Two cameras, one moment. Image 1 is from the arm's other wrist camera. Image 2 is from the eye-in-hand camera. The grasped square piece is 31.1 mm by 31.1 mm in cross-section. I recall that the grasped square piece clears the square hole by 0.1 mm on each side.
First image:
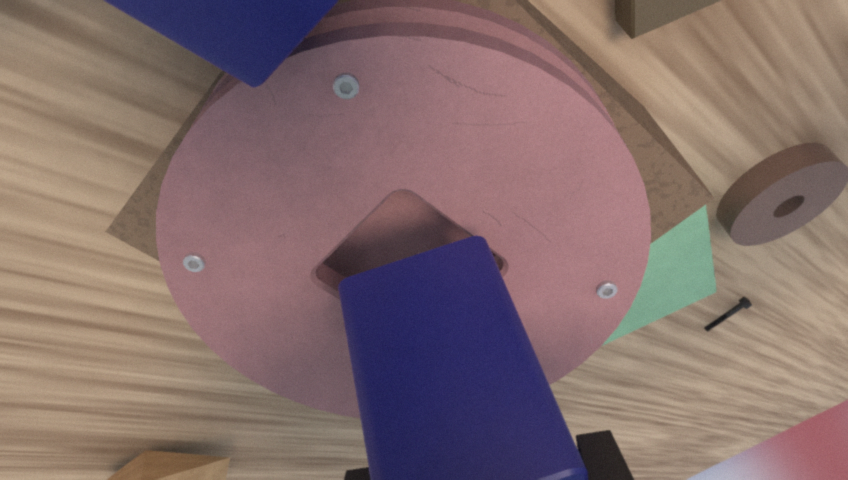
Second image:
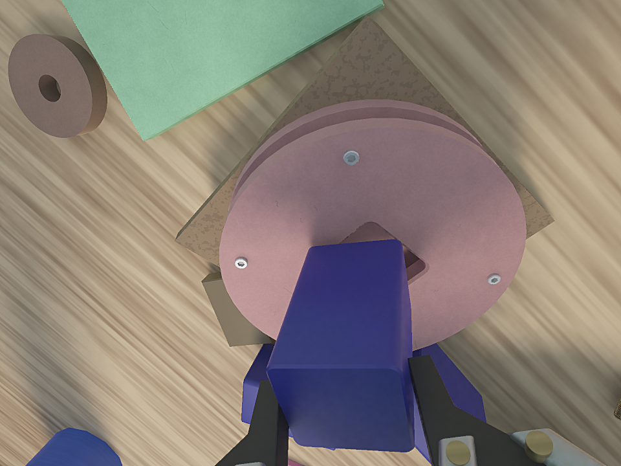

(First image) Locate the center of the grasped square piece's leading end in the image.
x=426, y=302
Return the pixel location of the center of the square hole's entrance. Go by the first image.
x=409, y=272
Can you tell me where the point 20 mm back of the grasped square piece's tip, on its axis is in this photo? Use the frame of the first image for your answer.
x=449, y=379
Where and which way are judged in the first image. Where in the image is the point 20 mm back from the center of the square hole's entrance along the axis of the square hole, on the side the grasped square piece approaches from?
x=408, y=339
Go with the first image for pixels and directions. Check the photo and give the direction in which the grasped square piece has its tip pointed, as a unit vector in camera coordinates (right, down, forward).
[-0.22, -0.67, 0.71]
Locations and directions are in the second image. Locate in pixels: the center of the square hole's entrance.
x=367, y=271
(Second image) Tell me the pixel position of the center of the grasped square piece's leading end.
x=360, y=280
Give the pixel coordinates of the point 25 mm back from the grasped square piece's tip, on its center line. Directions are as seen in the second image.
x=352, y=333
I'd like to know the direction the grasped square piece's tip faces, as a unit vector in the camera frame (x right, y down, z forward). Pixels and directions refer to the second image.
[0.19, -0.52, 0.83]
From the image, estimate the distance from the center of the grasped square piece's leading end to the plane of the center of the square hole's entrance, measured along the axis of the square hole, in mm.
7.0 mm
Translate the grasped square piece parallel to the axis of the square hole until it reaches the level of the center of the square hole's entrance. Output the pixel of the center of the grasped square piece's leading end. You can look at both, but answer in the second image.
x=358, y=266
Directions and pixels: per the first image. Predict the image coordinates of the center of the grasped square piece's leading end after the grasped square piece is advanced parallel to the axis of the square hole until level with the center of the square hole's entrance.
x=425, y=280
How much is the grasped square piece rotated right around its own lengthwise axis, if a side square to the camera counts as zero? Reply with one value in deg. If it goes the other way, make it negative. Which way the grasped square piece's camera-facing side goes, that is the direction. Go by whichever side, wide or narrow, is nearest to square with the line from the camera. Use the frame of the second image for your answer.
-16
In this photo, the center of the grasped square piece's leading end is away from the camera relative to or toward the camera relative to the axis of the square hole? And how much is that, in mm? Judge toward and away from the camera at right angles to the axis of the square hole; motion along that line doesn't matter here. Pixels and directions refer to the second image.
Toward, 3.2 mm
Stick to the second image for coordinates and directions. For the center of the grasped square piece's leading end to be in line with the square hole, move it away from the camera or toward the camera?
Away
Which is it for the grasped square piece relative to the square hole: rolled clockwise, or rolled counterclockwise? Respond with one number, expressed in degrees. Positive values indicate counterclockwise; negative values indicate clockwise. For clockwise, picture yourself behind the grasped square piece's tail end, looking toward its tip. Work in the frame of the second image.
-34
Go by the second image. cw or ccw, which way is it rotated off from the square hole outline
cw
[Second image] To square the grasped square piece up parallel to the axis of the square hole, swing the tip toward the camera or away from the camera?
Toward
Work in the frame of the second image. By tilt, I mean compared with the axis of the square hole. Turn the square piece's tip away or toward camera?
toward
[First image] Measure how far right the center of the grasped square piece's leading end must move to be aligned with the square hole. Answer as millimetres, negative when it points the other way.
-3.6
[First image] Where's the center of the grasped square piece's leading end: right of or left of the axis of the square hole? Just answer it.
Right
